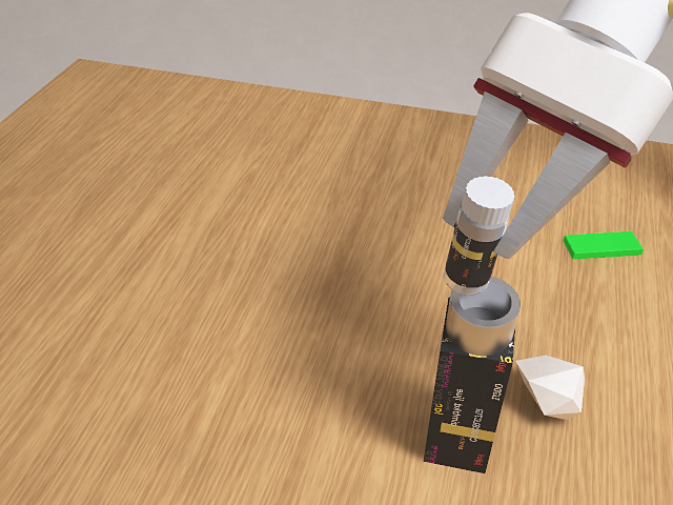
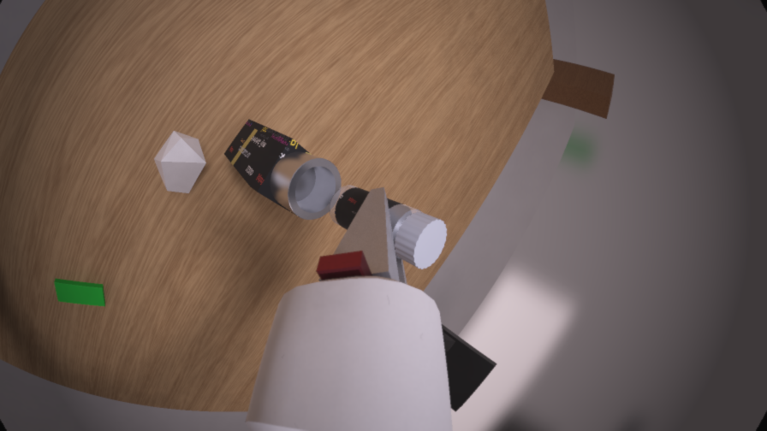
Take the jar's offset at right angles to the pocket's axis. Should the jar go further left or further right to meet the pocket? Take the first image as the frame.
right
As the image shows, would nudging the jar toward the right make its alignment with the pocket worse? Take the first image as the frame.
No
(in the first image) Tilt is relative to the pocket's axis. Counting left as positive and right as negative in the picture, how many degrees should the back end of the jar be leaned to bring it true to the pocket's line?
4°
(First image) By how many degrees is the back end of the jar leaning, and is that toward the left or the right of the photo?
4°, toward the right.
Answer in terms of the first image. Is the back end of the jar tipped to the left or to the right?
right
